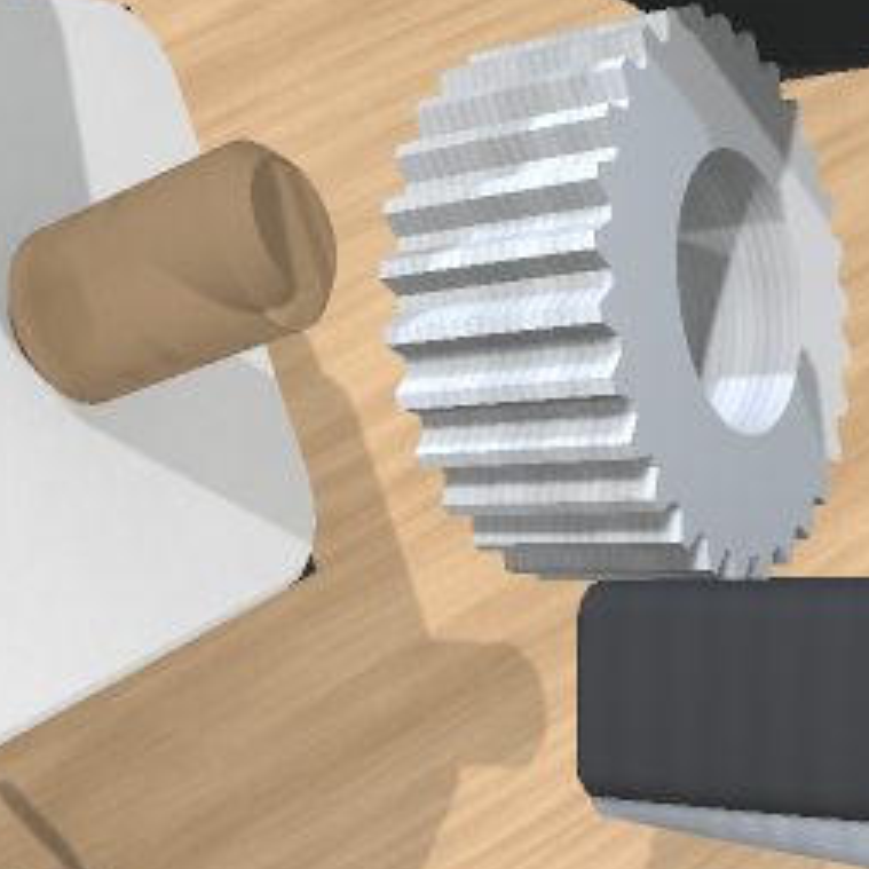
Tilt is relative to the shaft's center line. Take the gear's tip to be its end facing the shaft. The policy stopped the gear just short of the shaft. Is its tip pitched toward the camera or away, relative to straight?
Its tip is pitched away from the camera.

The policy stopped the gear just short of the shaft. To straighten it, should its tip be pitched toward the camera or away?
Its tip should be pitched toward the camera.

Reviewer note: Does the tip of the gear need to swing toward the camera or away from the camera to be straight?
The tip needs to swing 13° toward the camera.

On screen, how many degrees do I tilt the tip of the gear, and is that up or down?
9°, down

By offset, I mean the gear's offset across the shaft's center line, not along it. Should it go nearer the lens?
No

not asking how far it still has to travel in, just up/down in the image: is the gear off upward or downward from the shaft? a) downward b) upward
a

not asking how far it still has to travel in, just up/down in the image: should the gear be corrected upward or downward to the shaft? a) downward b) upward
b

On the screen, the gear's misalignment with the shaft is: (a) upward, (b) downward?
(b) downward
